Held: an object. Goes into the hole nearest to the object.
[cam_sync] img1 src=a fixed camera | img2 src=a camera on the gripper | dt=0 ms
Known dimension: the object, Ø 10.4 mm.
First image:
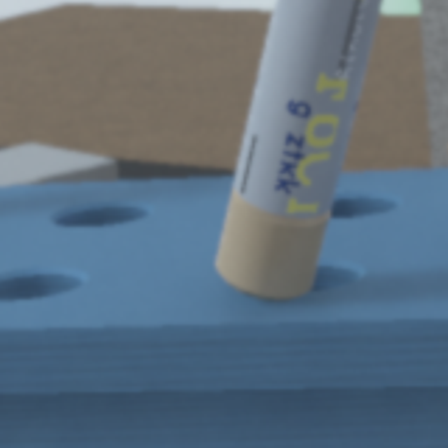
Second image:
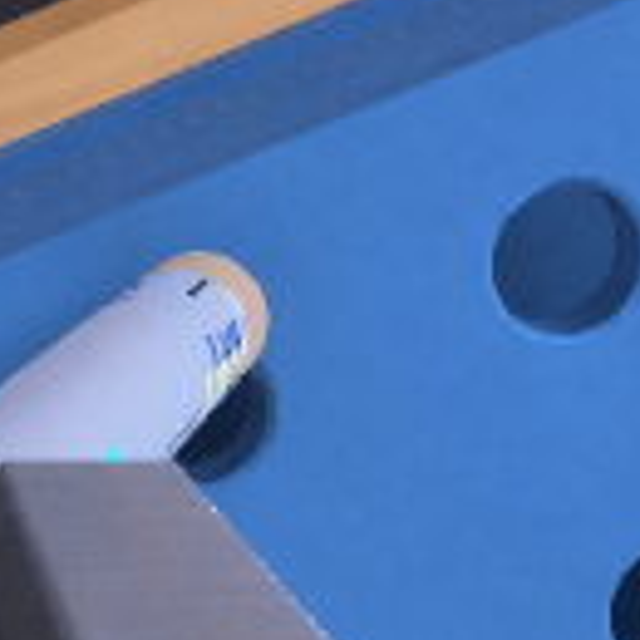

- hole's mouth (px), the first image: (304, 275)
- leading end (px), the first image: (262, 280)
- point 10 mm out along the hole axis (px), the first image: (296, 185)
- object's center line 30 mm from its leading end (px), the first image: (324, 20)
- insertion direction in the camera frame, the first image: [0.09, 0.99, 0.14]
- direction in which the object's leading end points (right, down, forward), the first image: [-0.20, 0.91, 0.35]
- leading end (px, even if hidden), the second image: (201, 317)
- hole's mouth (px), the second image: (195, 415)
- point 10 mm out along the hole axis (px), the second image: (219, 447)
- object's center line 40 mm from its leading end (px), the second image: (82, 429)
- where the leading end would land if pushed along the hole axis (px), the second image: (198, 313)
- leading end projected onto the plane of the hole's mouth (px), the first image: (264, 295)

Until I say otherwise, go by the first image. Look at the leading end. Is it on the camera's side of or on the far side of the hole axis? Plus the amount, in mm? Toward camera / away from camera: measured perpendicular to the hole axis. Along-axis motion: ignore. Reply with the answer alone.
camera's side, 6.7 mm

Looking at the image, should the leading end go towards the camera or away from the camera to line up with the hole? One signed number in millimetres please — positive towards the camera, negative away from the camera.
-6.7

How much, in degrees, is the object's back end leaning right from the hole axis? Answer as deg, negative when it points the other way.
17

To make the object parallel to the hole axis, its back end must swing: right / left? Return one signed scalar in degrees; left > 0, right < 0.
17

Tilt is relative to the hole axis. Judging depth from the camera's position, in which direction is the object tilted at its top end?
Toward the camera's position

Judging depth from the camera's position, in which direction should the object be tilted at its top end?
Away from the camera's position

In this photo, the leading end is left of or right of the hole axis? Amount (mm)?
left, 4.5 mm

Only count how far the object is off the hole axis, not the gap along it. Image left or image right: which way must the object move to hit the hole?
Image right
